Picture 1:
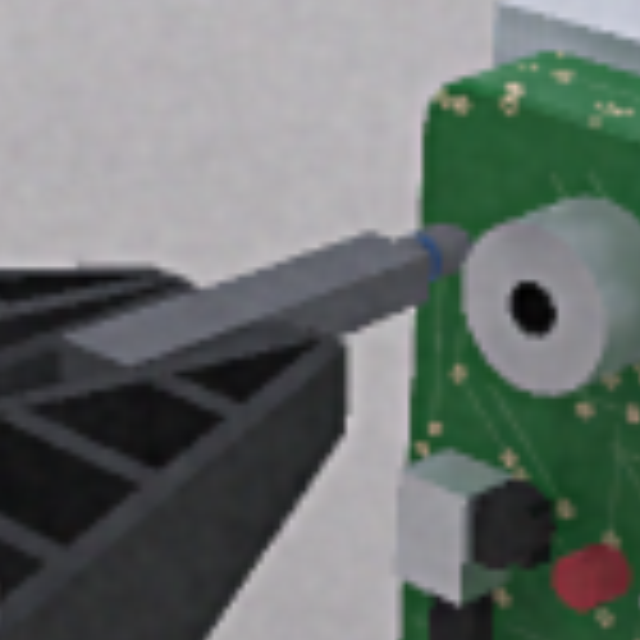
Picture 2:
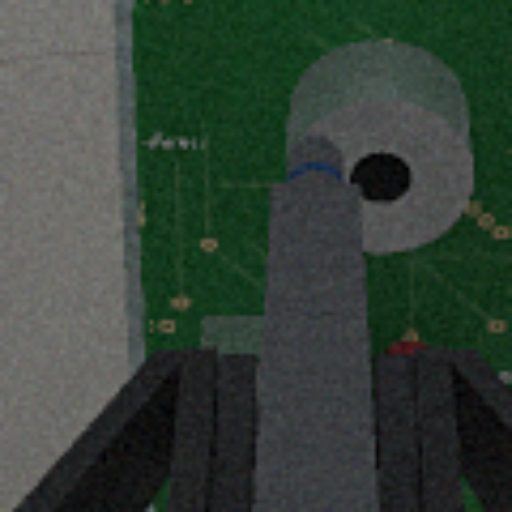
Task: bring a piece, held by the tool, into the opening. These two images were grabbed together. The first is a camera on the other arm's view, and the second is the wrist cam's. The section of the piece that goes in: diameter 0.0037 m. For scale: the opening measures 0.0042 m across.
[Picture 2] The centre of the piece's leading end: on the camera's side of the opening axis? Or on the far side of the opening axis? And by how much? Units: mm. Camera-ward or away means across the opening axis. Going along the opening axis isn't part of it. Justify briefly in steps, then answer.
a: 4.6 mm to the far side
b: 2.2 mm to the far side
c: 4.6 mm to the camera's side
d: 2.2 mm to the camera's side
Picture 2: tip at (315, 147), opening at (381, 177)
Picture 1: tip at (460, 242), opening at (532, 309)
Let g be the gap along the axis, d the offset away from picture 2's camera, and s the offset to the right in picture 2
s ≈ -4.3 mm
In picture 2 it looks -2.1 mm out along the axis: 0.6 g + 0.8 d + 0.02 s = -2.1
In picture 1 it looks -6.2 mm across the axis (down is positive): 0.84 d + 0.54 s = -6.2
Solving: g = 2.8 mm, d = -4.6 mm
=> c
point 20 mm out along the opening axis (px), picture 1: (334, 388)
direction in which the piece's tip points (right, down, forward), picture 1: [0.81, -0.27, 0.52]
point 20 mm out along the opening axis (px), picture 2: (390, 383)
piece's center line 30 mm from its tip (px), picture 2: (315, 484)
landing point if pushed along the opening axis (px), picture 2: (315, 123)
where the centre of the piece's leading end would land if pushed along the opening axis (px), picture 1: (486, 233)
